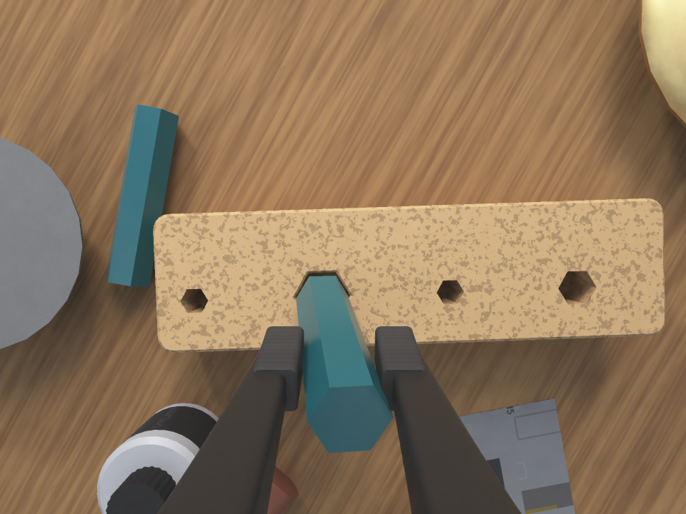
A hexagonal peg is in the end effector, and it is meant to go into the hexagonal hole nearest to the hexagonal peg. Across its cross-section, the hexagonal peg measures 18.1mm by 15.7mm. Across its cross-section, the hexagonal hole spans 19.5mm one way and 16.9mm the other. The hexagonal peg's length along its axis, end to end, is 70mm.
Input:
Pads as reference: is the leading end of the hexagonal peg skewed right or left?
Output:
left
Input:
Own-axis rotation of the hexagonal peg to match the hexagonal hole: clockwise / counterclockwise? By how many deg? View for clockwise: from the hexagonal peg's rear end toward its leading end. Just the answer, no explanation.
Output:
counterclockwise, 2°
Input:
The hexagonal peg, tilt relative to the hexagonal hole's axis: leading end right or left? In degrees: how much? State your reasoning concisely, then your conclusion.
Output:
Leading end at (322, 297)
50 mm back along its center line: (339, 370)
If it were straight, that would be at (316, 319)
The difference has a component of 23.0 px right
At about 4.08 px/mm, that's 23.0 / 4.08 = 5.6 mm
Its rear end leans asin(5.6 / 50) = 6° that way, so its leading end points left
So: left, 6°
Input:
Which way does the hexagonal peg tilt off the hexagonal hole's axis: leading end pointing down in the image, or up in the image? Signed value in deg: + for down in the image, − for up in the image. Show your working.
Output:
Leading end at (322, 297)
50 mm back along its center line: (339, 370)
If it were straight, that would be at (316, 319)
The difference has a component of 52.5 px down in the image
At about 4.06 px/mm, that's 52.5 / 4.06 = 12.9 mm
Its rear end leans asin(12.9 / 50) = 15° that way, so its leading end points up in the image
So: -15
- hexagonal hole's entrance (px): (322, 296)
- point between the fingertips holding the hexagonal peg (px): (339, 344)
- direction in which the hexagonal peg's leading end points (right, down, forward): [-0.12, -0.28, 0.95]
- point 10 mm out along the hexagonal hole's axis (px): (321, 299)
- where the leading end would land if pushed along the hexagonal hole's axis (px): (322, 296)
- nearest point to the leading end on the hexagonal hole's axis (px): (322, 297)
